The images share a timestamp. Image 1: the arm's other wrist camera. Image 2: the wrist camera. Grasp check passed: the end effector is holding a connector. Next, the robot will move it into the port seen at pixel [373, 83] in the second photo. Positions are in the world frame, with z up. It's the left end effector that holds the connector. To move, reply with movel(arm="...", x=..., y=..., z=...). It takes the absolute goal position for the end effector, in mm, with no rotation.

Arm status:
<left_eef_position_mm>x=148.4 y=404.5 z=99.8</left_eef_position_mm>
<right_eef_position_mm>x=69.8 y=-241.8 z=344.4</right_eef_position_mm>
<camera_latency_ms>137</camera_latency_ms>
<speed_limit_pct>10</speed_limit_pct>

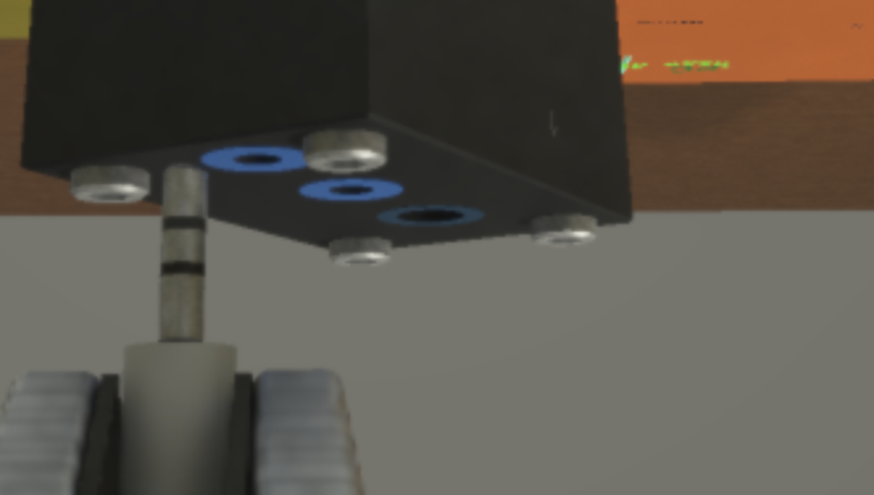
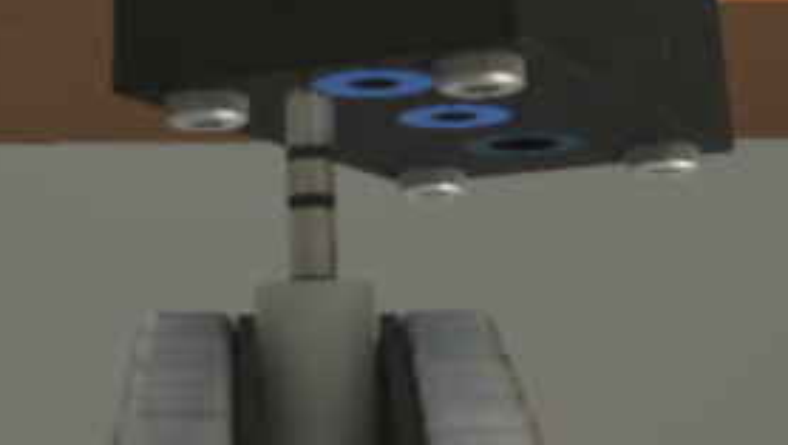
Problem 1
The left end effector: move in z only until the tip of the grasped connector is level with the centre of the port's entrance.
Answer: movel(arm="left", x=148.4, y=404.5, z=97.8)
